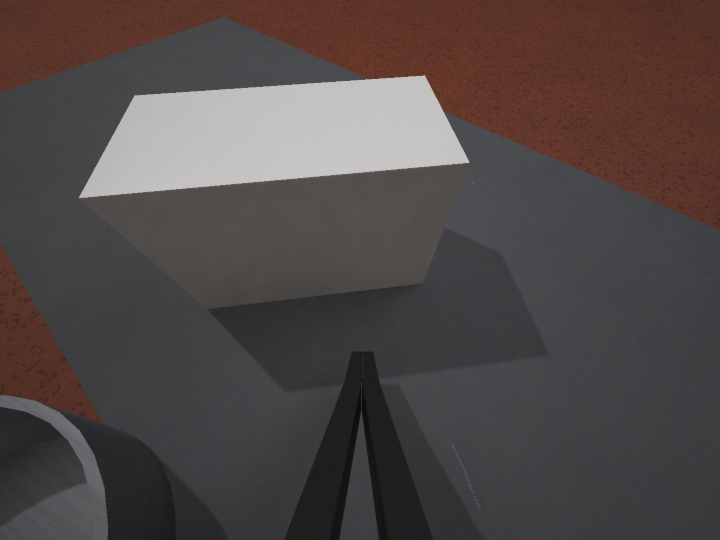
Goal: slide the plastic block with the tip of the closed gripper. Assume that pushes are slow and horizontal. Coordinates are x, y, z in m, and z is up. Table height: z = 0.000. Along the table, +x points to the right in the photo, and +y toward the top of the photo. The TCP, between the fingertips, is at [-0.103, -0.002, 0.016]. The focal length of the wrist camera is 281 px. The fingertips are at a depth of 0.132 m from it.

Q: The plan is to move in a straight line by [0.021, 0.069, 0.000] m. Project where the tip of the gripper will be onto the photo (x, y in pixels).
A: [397, 244]

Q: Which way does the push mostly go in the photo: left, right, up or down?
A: up

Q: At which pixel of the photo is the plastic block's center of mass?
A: [303, 205]

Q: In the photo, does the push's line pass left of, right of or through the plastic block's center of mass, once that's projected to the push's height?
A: Right of it

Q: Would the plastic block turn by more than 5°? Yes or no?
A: Yes

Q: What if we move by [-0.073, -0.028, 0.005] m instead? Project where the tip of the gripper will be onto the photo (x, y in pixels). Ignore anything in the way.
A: [181, 432]

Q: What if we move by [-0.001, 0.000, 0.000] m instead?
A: [359, 364]

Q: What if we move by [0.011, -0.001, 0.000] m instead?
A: [386, 366]

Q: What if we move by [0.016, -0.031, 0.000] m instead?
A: [400, 442]

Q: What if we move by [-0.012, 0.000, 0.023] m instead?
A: [333, 350]

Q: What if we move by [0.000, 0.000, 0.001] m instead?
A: [362, 363]
